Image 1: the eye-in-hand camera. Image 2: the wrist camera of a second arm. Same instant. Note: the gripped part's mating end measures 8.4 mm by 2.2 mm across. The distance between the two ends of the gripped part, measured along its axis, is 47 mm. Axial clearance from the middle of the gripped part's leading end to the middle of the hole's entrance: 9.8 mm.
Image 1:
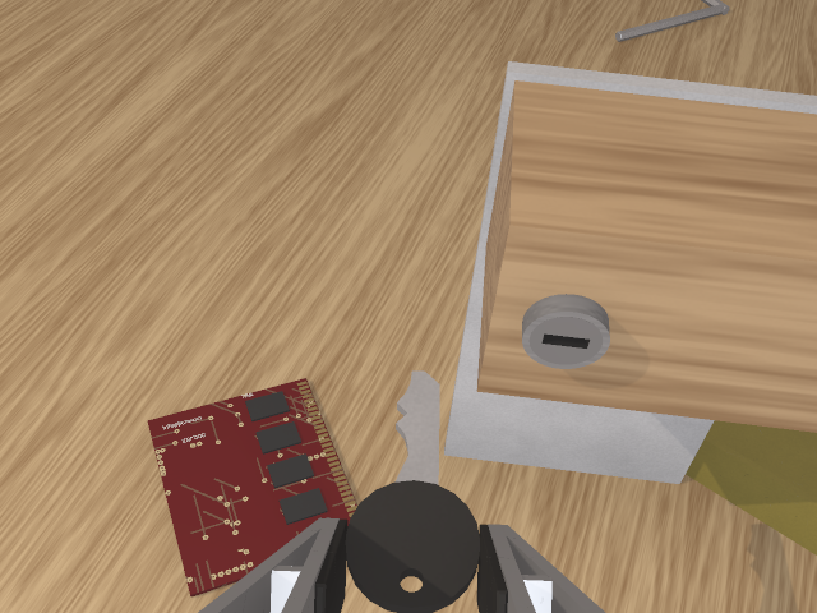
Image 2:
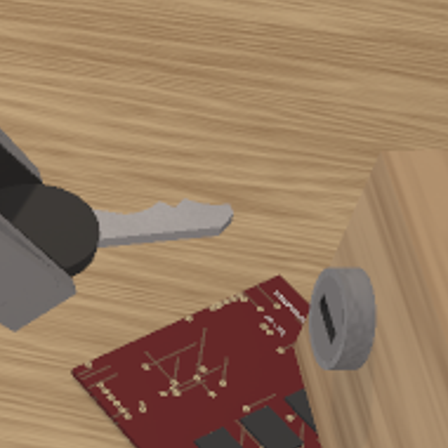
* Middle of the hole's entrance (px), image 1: (565, 341)
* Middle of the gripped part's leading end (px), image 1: (418, 374)
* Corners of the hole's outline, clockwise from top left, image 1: (544, 333), (590, 339), (587, 348), (541, 343)
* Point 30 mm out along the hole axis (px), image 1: (569, 469)
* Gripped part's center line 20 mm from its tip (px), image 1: (415, 464)
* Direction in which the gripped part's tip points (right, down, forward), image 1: [0.03, -0.76, 0.64]
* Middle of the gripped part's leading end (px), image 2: (230, 213)
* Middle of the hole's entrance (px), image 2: (327, 319)
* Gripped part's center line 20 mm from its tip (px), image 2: (119, 224)
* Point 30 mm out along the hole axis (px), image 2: (149, 320)
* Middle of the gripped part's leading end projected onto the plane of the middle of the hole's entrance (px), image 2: (285, 212)
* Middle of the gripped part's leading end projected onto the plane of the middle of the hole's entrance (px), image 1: (423, 336)
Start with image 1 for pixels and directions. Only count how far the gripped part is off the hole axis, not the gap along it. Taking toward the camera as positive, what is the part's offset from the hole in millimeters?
-1 mm
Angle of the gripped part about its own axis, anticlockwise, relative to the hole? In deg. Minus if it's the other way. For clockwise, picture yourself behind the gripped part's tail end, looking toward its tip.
3
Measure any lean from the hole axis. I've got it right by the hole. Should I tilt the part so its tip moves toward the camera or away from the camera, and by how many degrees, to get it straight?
Tip away from the camera, 3°
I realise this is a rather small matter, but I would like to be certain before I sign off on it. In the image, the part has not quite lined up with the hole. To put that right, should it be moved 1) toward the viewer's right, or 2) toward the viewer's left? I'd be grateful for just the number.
1
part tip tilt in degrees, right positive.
-4
